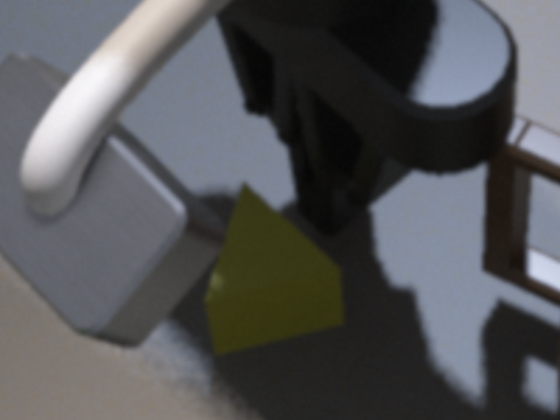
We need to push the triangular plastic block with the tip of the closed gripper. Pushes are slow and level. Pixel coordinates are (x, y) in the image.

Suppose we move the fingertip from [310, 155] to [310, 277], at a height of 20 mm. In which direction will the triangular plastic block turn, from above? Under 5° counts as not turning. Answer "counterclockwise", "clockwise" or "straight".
clockwise
